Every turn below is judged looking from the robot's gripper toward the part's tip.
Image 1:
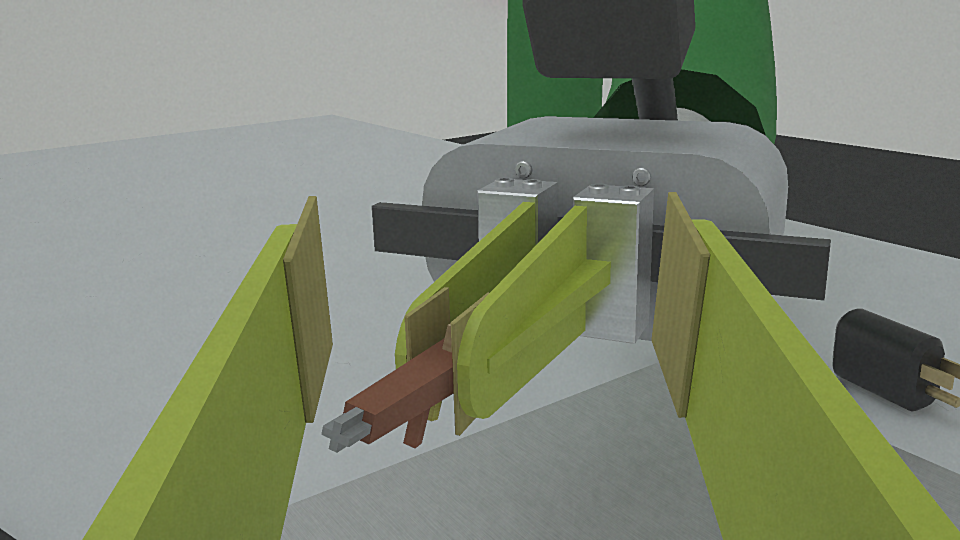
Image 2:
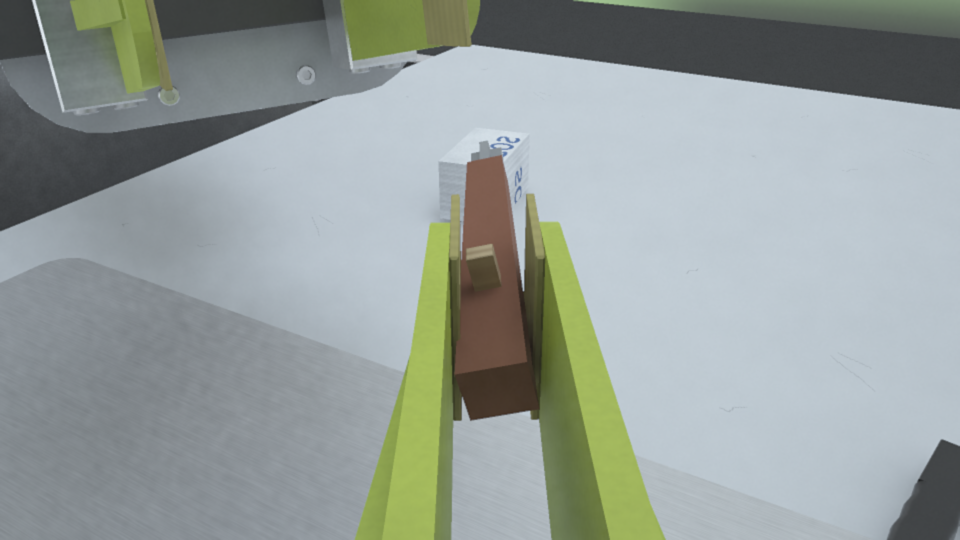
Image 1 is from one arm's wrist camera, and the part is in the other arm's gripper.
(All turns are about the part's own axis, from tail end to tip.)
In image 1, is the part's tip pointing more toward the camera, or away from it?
toward
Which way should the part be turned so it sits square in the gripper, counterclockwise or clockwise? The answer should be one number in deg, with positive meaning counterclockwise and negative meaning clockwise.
-13
